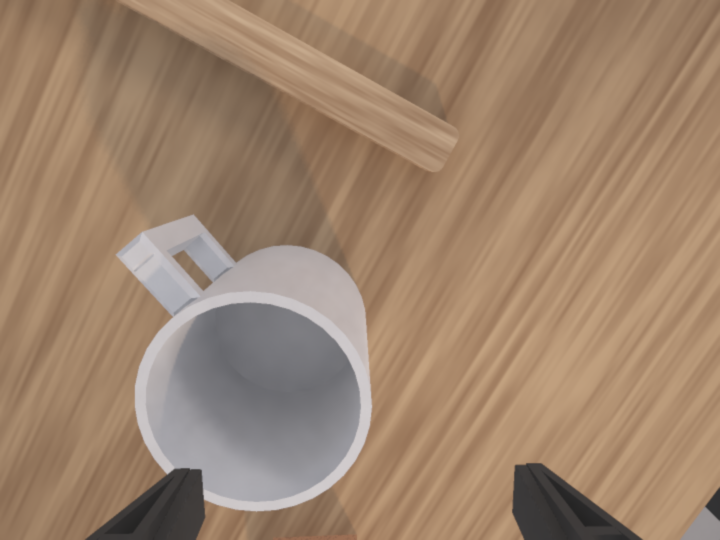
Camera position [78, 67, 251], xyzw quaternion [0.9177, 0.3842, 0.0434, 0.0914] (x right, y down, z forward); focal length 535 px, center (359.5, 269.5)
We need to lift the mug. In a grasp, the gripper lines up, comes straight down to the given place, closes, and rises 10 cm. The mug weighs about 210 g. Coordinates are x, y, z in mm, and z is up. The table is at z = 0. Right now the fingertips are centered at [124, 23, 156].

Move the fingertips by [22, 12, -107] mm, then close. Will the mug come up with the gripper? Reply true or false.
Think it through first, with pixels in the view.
Open fingertips: [340, 344] and [494, 342]
Their height above the table: 50 mm
Way in: clear.
The fingers overlap it by 41 mm from their tips.
Width at the pads: 4 mm
Once gripped, the pads press on it about 10° from head-on.
Weight: about 210 g
Center of mass: [266, 339], 39 mm horizontally from the middle of where it's gripped
The pads can hold that.
Answer: true

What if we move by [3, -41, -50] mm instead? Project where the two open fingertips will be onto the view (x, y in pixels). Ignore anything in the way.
[164, 486] and [368, 483]

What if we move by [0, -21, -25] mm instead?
[175, 484] and [421, 480]
